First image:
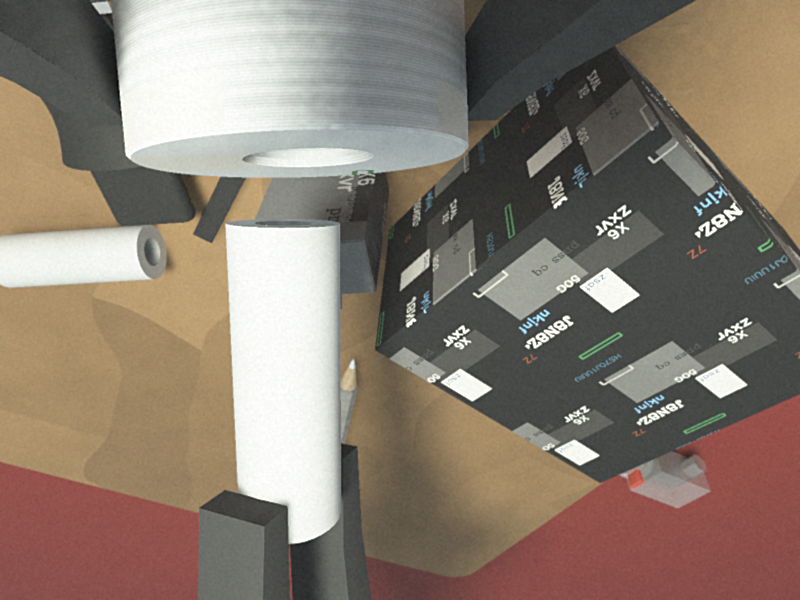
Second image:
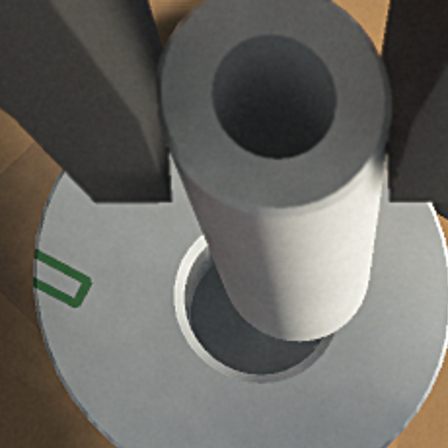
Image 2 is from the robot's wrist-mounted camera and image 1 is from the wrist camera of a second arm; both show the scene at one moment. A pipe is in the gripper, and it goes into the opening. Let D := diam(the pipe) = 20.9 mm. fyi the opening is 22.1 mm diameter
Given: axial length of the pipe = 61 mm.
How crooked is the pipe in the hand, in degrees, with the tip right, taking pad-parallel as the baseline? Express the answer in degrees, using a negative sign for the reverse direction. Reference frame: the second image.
1.4
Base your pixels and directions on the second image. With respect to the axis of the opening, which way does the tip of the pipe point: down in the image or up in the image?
down
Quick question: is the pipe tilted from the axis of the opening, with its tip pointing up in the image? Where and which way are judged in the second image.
no
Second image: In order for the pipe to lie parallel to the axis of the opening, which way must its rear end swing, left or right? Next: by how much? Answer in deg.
right, 4.2°
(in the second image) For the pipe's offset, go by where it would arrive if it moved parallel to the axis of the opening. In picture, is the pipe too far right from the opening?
Yes
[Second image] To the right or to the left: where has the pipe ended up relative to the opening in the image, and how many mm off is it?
To the right, 5.2 mm
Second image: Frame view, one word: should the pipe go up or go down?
down
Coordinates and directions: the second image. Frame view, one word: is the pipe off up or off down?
up
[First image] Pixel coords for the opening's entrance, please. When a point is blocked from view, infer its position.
[309, 158]
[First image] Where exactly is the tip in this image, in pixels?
[283, 223]
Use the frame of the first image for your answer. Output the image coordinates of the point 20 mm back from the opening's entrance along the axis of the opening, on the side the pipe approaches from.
[315, 263]
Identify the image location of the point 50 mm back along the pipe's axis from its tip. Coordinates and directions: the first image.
[290, 467]
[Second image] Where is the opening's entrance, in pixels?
[258, 301]
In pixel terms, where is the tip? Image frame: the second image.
[296, 268]
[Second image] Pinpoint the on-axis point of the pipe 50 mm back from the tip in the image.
[280, 141]
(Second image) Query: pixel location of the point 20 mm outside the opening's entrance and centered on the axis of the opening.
[260, 283]
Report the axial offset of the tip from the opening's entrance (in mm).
12.1 mm
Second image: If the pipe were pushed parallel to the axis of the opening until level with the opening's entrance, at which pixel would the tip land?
[292, 279]
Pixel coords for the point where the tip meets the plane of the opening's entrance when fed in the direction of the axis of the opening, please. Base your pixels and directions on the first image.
[279, 157]
